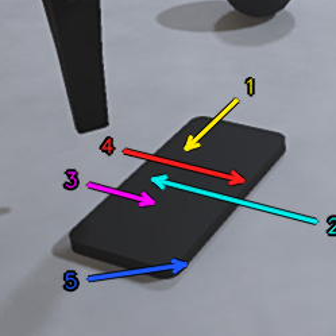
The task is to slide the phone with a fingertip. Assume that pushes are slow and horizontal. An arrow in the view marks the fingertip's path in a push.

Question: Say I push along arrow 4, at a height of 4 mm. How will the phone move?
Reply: It slides, and turns clockwise by about 45° (seen from above).
